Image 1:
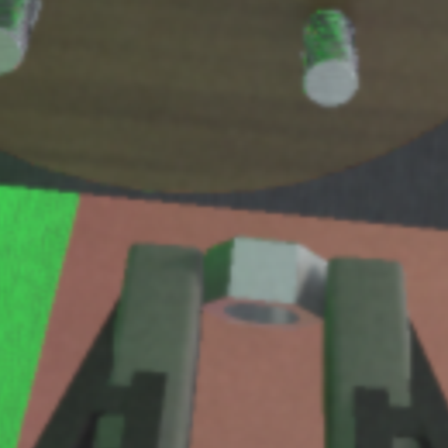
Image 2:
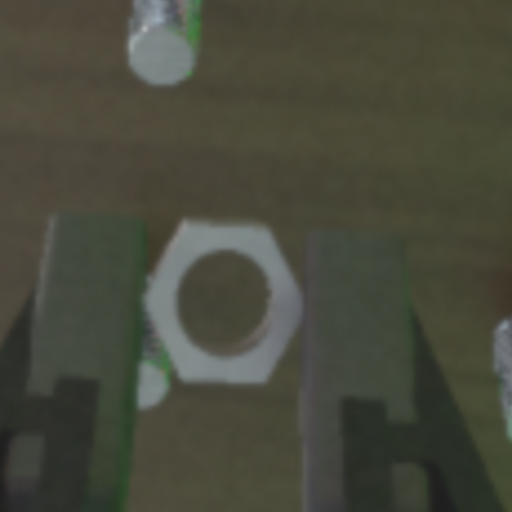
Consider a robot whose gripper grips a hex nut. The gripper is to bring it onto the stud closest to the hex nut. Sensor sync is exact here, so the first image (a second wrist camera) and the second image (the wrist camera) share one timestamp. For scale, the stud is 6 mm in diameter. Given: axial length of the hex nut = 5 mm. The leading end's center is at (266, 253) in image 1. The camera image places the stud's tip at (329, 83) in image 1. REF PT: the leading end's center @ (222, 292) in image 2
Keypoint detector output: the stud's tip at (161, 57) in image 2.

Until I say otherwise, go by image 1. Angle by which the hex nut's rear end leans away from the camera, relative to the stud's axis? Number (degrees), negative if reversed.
34.7
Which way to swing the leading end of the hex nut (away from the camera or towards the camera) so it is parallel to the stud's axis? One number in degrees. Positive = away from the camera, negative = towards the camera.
34.7
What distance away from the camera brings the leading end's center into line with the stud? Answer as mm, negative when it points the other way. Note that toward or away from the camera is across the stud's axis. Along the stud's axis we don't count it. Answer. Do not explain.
0
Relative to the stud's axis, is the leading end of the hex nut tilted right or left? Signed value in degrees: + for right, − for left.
3.6
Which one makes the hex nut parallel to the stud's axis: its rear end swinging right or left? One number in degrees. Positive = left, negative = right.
-3.6
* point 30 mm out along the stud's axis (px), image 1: (334, 282)
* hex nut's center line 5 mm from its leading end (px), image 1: (261, 313)
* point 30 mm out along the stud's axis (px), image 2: (133, 321)
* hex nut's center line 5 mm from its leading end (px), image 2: (225, 303)
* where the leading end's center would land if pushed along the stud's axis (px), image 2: (232, 61)
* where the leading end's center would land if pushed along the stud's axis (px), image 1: (273, 81)
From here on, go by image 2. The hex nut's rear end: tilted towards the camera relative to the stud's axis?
yes
